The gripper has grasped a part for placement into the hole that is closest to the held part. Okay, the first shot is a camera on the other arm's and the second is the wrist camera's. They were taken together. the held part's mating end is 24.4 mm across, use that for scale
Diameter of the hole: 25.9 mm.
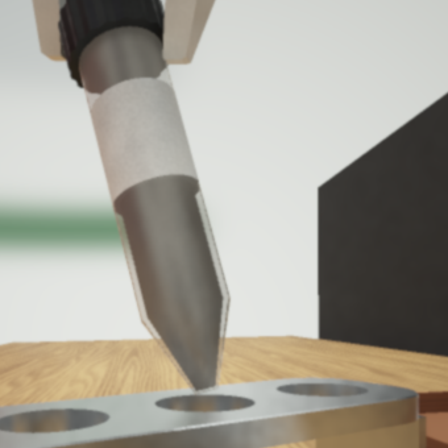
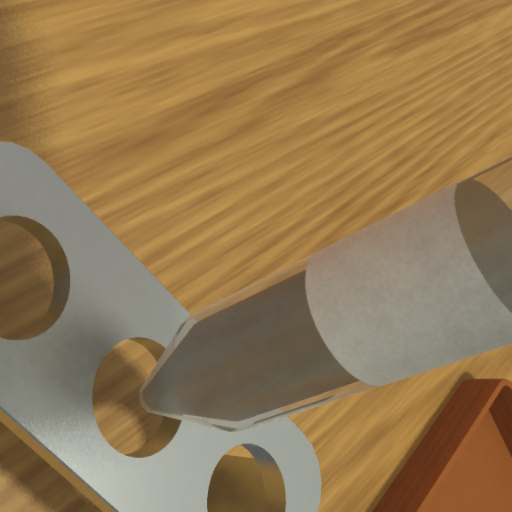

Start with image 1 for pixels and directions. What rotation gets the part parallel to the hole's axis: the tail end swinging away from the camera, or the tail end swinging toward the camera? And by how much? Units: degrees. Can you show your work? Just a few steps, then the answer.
If it were straight, the part would be seen about 81° from end-on
It's seen about 91° from end-on
Its tail end leans 91 - 81 = 10° away from the camera, so its tip points toward the camera
So: toward, 10°

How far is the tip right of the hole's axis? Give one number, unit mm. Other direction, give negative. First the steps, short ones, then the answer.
Tip at [206, 391], hole at [204, 402]
Gap along the axis ≈ 2.8 mm
Pushed straight in, it lands at [206, 402]
Its miss has a component of 2.2 px right
Scale that way ≈ 3.87 px/mm
Offset = 2.2 / 3.87 = 0.6 mm
So: 0.6

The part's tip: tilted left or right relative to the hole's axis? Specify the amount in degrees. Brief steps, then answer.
Tip at [206, 391]
50 mm back along its center line: [160, 212]
If it were straight, that would be at [203, 195]
The difference has a component of 44.5 px left
At about 3.81 px/mm, that's 44.5 / 3.81 = 11.7 mm
Its tail end leans asin(11.7 / 50) = 14° that way, so its tip points right
So: right, 14°

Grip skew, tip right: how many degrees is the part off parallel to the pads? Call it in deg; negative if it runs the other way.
27

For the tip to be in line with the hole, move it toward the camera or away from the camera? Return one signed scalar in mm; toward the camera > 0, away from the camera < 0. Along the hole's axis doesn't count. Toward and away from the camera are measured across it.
0.2
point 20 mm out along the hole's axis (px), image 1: [203, 325]
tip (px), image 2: [149, 398]
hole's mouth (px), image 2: [140, 396]
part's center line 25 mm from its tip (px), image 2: [231, 365]
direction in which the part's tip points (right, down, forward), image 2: [-0.59, 0.45, 0.67]
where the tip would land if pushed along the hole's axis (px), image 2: [142, 398]

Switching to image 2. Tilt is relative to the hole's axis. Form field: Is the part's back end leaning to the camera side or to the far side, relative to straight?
The back end leans 4° to the far side.

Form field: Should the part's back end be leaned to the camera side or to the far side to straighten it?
The back end should be leaned 4° to the camera side.
